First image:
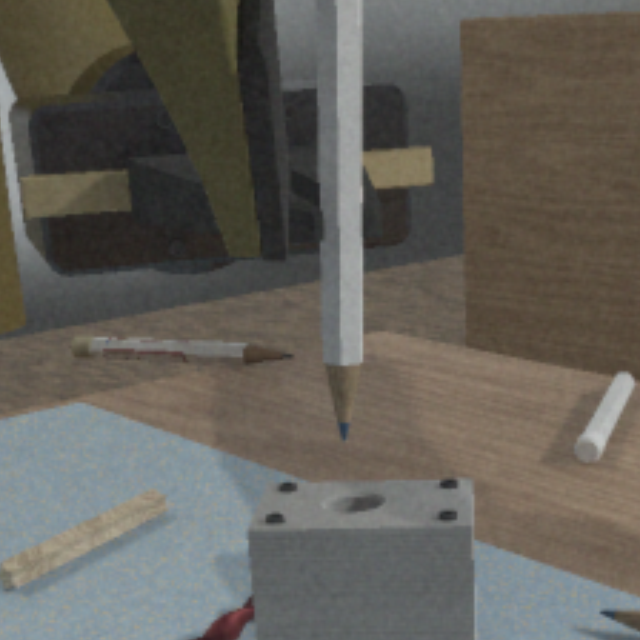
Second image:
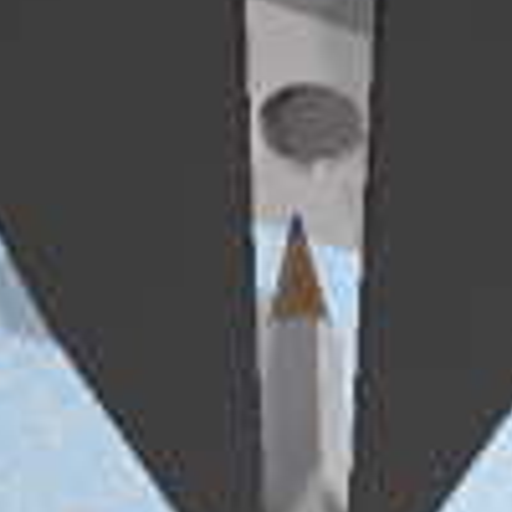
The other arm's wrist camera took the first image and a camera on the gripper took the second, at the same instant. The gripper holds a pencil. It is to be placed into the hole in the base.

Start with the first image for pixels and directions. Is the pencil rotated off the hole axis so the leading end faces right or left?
left
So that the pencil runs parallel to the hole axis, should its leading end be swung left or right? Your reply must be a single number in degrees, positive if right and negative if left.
2.4
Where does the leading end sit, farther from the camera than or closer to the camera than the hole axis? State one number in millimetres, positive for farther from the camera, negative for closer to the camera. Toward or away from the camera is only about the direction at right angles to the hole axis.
0
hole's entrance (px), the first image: (353, 502)
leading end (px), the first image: (344, 440)
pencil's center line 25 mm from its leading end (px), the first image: (342, 329)
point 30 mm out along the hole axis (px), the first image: (346, 372)
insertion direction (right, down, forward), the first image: [0.04, 0.91, 0.41]
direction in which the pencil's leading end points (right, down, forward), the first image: [0.00, 0.91, 0.42]
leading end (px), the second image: (295, 216)
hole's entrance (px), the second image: (306, 129)
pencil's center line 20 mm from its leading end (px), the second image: (300, 353)
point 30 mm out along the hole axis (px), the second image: (304, 325)
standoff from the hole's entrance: 14 mm
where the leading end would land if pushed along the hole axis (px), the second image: (297, 124)
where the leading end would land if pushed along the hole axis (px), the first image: (347, 501)
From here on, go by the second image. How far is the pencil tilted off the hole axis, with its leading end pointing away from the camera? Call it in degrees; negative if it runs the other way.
-1.0
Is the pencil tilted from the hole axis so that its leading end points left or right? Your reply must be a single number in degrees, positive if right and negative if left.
-2.1
